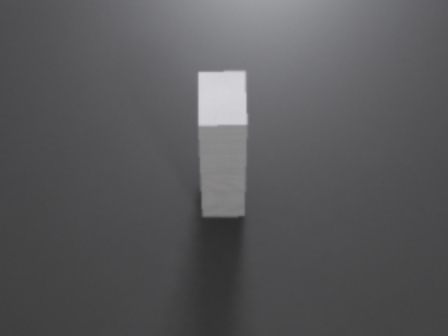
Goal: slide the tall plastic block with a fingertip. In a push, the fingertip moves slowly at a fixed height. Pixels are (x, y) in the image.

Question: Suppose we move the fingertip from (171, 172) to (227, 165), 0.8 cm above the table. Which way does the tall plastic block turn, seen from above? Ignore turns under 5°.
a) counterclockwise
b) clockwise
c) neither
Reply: b
